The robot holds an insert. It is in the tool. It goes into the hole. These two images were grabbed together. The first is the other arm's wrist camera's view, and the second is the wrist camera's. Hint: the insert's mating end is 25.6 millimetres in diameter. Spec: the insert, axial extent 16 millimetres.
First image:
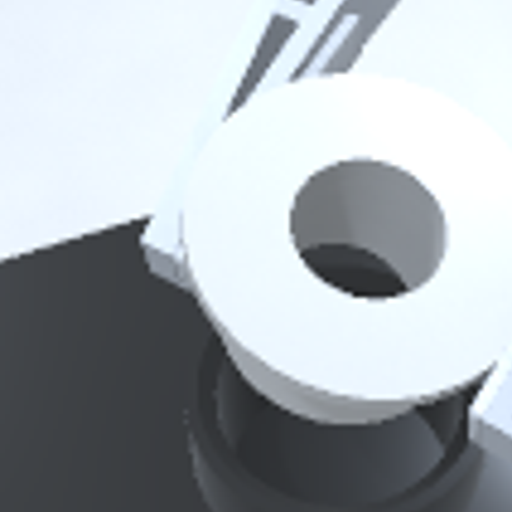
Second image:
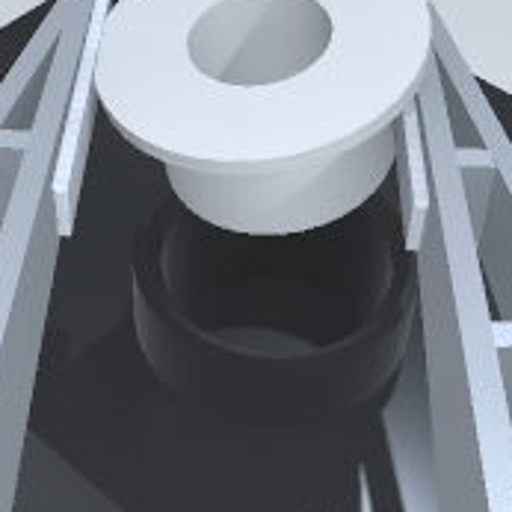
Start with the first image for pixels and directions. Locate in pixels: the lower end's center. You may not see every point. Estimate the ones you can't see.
(341, 307)

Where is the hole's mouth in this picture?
(339, 384)

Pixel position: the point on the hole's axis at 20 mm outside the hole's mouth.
(339, 287)

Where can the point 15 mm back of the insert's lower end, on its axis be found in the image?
(366, 234)

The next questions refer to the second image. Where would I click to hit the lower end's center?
(280, 144)

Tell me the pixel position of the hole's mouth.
(278, 249)

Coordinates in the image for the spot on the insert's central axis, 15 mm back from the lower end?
(261, 45)

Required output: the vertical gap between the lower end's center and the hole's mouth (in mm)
17.7 mm

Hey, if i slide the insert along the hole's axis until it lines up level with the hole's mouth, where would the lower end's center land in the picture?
(272, 244)

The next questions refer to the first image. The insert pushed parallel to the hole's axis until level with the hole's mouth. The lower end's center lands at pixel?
(340, 392)

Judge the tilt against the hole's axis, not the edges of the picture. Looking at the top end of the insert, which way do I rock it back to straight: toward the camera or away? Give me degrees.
Away from the camera, 5°

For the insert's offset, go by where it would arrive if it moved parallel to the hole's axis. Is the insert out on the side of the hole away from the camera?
No

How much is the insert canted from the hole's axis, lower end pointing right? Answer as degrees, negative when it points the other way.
-9

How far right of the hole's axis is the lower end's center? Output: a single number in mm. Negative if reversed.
0.1

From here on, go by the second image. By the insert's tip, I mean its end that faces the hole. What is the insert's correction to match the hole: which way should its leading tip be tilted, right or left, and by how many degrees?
Left, 10 degrees

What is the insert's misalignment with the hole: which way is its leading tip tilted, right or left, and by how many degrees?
Right, 10 degrees
